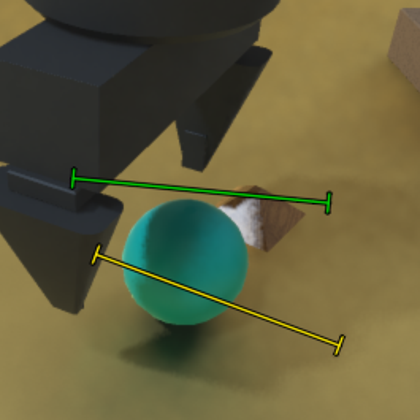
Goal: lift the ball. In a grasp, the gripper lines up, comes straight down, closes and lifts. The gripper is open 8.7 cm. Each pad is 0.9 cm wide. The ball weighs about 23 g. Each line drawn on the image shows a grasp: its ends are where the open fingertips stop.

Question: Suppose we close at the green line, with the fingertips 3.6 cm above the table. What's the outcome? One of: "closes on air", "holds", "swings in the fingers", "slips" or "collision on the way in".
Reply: closes on air
